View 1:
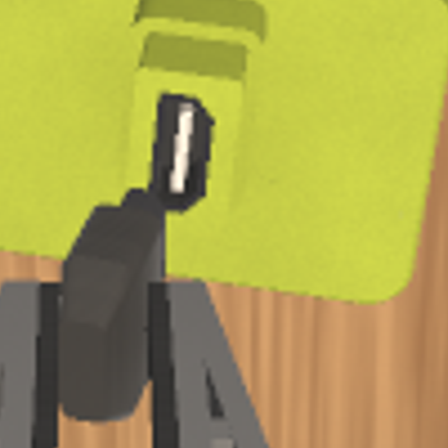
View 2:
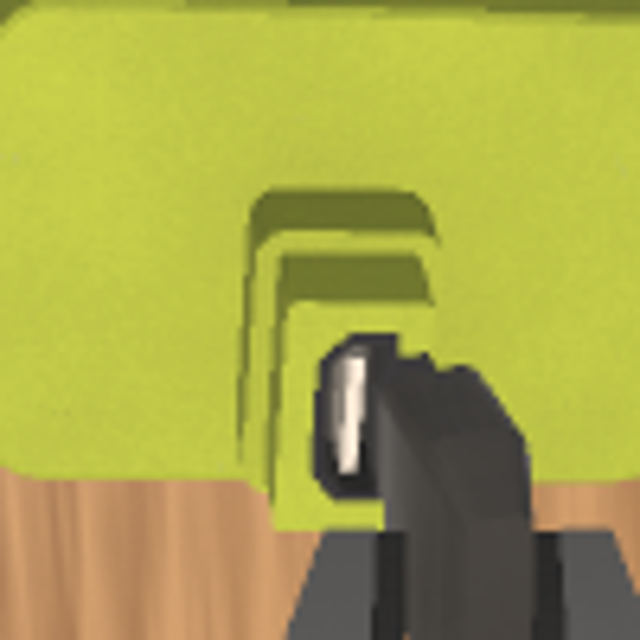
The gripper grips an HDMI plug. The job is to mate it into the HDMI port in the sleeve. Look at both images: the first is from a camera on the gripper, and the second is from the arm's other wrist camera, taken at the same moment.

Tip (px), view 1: (147, 239)
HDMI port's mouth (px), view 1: (181, 154)
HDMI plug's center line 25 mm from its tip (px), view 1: (85, 365)
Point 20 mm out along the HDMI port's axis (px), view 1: (165, 242)
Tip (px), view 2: (400, 431)
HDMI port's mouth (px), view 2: (353, 419)
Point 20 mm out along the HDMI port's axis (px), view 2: (379, 541)
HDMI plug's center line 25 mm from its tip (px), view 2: (494, 586)
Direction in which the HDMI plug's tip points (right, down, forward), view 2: [-0.29, -0.31, 0.90]
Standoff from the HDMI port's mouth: 12 mm
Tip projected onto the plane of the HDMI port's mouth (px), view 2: (385, 365)
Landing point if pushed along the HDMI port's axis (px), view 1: (157, 189)

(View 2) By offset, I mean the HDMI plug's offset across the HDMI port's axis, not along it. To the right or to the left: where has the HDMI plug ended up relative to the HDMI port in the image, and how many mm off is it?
To the right, 4 mm

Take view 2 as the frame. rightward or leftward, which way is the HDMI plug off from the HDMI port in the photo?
rightward

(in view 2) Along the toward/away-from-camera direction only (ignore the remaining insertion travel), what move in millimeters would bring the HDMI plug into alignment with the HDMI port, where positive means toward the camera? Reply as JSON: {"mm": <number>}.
{"mm": -4}

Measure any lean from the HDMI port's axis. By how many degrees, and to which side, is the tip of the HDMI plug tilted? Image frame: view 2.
9° to the left

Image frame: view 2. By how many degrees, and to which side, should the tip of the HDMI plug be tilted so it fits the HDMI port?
9° to the right

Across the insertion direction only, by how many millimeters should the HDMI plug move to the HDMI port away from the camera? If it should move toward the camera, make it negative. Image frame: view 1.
-5 mm

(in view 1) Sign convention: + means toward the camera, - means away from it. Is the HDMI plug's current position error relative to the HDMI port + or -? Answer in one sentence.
The error is -.
